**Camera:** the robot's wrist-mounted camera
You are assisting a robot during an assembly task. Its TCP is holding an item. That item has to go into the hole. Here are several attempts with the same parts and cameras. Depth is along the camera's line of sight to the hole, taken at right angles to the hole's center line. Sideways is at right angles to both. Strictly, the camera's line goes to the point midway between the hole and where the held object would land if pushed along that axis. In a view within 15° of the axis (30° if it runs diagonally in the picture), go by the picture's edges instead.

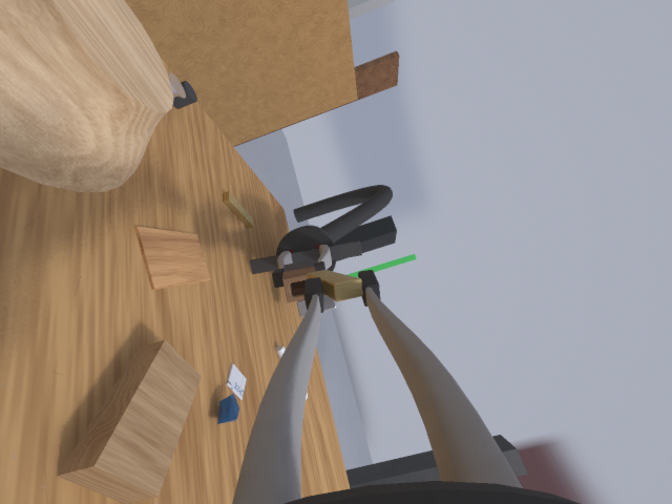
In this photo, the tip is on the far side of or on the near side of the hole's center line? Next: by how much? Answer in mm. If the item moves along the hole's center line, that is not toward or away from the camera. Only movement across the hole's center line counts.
Near side, 10 mm

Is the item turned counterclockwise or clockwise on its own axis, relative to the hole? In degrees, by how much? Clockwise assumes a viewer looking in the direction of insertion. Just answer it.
Clockwise, 3 deg
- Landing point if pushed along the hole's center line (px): [316, 272]

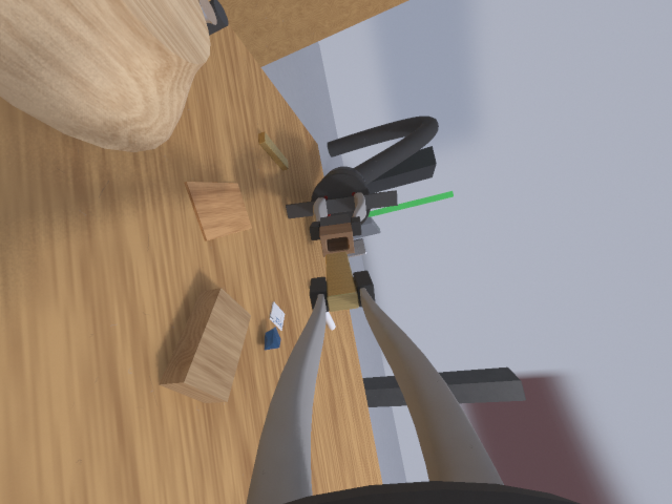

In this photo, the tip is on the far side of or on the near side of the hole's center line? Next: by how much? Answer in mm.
Near side, 2 mm

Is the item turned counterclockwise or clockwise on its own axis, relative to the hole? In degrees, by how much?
0 deg
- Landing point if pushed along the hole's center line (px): [335, 242]

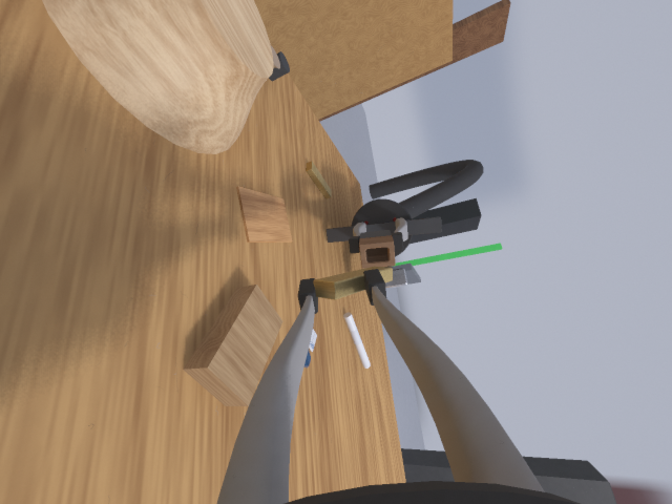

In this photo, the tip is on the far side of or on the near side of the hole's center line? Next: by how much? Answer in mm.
Far side, 5 mm

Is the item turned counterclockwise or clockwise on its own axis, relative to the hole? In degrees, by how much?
0 deg
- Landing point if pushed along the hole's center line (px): [380, 261]

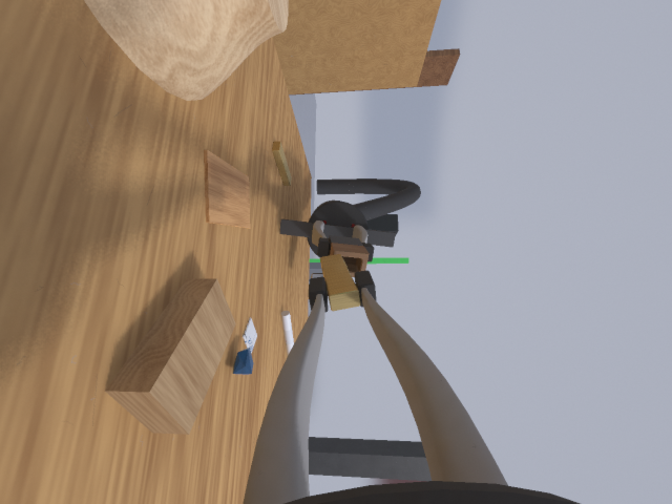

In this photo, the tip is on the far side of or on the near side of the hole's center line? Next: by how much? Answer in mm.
Near side, 8 mm

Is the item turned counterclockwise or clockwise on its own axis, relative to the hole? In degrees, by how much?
Counterclockwise, 16 deg
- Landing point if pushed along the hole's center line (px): [330, 259]

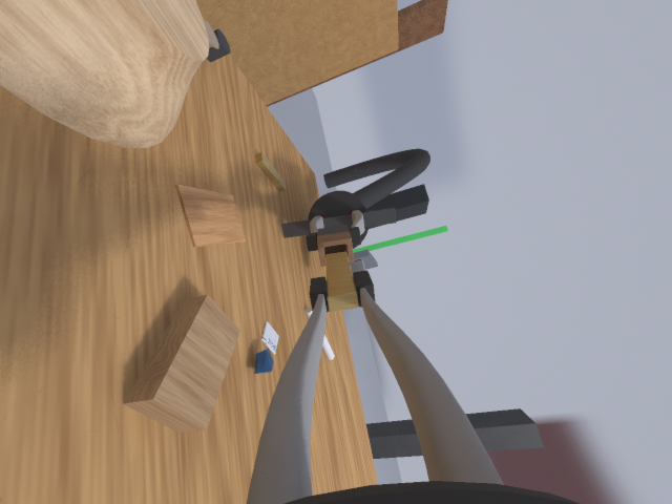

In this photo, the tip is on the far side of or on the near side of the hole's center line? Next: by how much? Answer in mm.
0 mm

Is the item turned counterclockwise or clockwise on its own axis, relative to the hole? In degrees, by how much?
0 deg
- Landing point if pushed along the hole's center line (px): [335, 252]

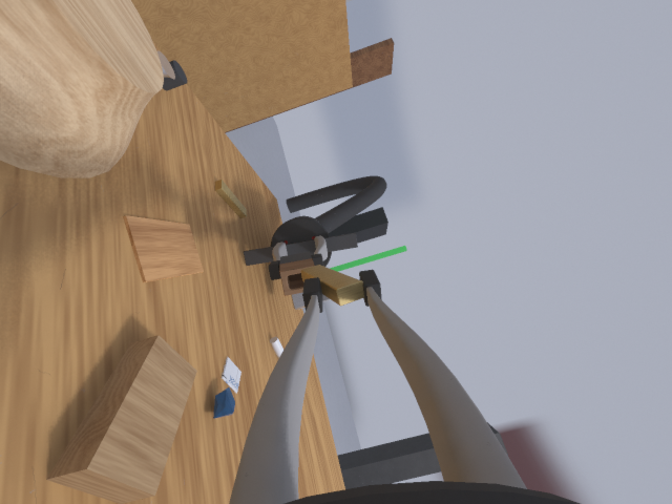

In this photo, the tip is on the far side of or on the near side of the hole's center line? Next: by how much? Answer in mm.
Near side, 7 mm

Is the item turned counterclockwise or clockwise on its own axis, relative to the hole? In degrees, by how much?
Counterclockwise, 1 deg
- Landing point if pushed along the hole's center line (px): [310, 268]

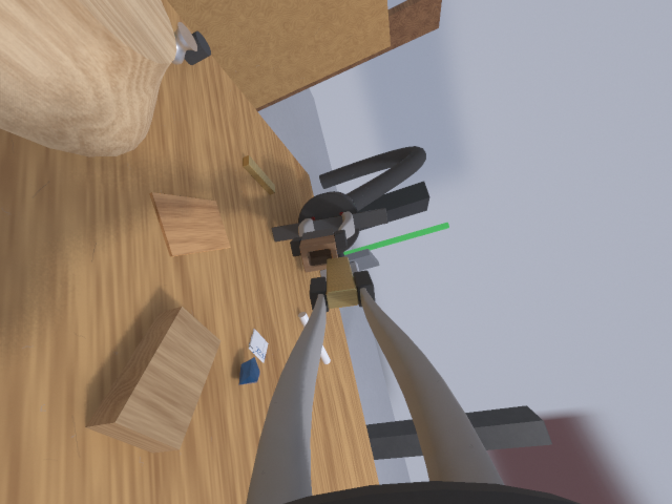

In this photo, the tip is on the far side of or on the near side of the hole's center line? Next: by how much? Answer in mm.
Far side, 3 mm

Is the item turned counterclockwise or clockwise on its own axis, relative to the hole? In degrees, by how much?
Clockwise, 2 deg
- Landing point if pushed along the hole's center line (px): [337, 260]

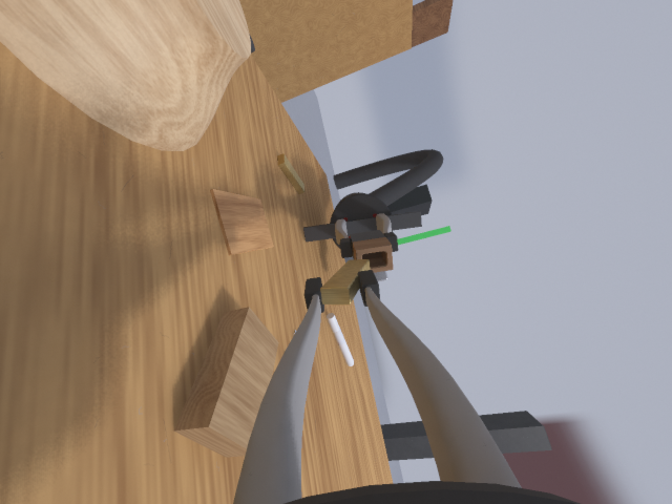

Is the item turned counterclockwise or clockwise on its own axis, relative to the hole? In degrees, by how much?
0 deg
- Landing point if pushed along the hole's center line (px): [358, 263]
